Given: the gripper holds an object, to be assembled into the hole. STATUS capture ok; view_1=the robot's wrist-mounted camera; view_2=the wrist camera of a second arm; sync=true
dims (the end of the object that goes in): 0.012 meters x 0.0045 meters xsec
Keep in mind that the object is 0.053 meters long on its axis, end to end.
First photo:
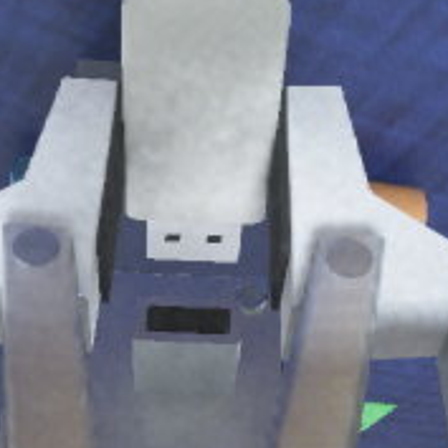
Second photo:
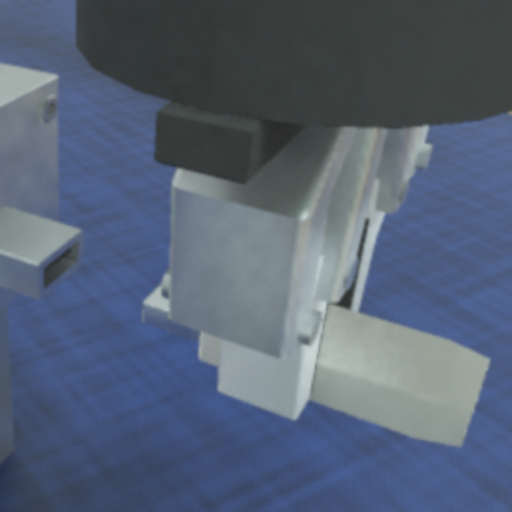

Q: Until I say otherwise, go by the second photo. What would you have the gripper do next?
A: It's lined up and straight, so slide it straight in.
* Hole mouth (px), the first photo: (188, 320)
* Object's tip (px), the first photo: (192, 248)
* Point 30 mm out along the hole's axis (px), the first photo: (194, 209)
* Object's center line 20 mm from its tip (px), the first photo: (198, 159)
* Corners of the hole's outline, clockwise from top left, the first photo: (147, 305), (230, 308), (229, 334), (145, 330)
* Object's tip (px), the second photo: (157, 296)
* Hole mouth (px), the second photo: (61, 264)
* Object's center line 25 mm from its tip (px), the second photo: (292, 341)
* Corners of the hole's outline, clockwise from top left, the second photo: (43, 267), (78, 240), (78, 261), (44, 289)
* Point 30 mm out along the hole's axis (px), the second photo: (205, 312)
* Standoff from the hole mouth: 20.7 mm
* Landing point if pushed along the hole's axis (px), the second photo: (61, 264)
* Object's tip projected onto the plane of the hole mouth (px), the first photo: (188, 320)
